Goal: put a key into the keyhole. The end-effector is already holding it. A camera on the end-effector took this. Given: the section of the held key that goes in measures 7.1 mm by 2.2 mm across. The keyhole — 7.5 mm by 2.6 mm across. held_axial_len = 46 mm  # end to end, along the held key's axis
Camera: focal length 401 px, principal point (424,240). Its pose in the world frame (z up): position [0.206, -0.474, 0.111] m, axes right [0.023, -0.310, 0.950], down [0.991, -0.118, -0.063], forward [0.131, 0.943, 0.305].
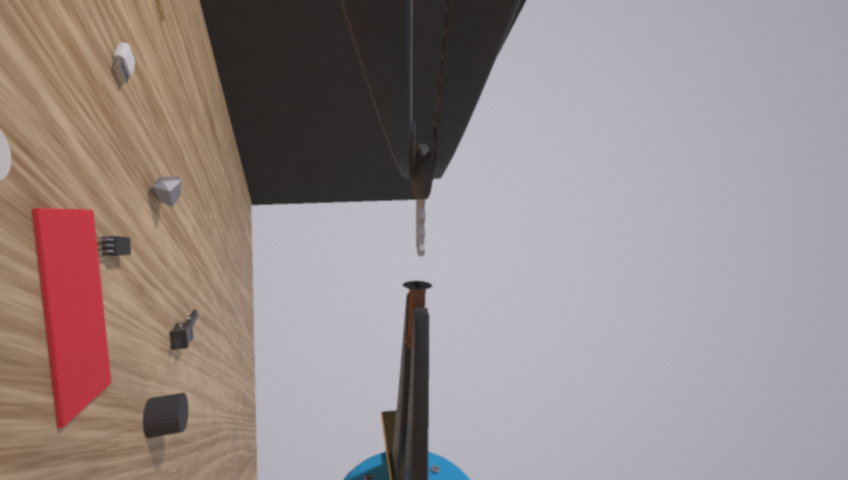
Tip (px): (420,255)
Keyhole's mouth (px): (417,285)
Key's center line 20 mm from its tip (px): (420,209)
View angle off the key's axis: 74°
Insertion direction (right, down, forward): [-0.03, 0.98, 0.20]
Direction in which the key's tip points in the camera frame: [0.00, 0.97, 0.24]
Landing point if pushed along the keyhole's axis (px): (419,285)

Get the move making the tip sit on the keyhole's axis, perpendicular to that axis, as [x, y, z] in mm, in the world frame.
[-0.1, 1.2, -0.7]

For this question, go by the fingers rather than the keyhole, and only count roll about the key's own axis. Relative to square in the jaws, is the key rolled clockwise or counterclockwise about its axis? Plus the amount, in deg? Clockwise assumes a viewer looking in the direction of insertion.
Unclear from this view: probably between 6° clockwise and 23° counterclockwise. A closer look or another angle would help.

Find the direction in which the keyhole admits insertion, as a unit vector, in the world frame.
[1.00, 0.08, -0.03]

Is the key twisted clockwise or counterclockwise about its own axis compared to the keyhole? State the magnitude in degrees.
Unclear from this view: probably between 17° clockwise and 12° counterclockwise. I'd look again from closer, or from another side.

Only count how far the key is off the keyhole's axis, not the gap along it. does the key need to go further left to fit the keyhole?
yes

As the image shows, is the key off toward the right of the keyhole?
Yes
